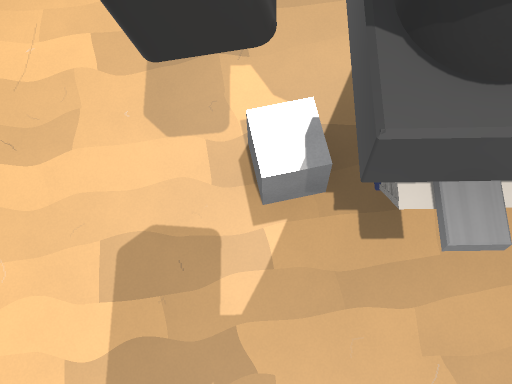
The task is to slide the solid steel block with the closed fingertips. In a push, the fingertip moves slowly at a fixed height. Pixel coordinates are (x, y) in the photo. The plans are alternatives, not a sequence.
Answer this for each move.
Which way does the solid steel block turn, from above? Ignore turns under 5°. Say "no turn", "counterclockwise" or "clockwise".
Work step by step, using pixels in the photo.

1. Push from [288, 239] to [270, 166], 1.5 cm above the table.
Center of mass: [287, 152]
Looking along the push, its line passes 0.8 cm left of the center of mass.
Pushing on the left turns it clockwise.
Answer: clockwise

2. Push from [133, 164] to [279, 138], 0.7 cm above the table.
Center of mass: [287, 152]
Looking along the push, its line passes 0.9 cm left of the center of mass.
Pushing on the left turns it clockwise.
Answer: clockwise

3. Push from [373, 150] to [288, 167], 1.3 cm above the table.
Center of mass: [287, 152]
Looking along the push, its line passes 0.6 cm left of the center of mass.
Pushing on the left turns it clockwise.
Answer: clockwise

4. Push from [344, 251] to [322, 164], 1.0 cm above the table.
Center of mass: [287, 152]
Looking along the push, its line passes 1.2 cm right of the center of mass.
Pushing on the right turns it counterclockwise.
Answer: counterclockwise
